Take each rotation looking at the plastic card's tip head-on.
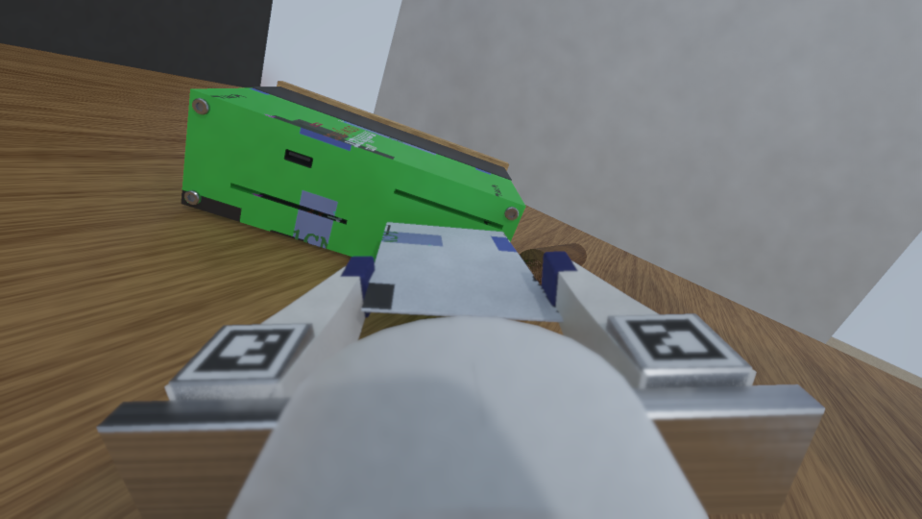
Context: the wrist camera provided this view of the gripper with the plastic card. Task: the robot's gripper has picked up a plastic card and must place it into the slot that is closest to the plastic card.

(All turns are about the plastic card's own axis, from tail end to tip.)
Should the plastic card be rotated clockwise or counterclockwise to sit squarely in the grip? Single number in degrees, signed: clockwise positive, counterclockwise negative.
7.6
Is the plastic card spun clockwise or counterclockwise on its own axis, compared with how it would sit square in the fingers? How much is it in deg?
Counterclockwise, 7.6 degrees
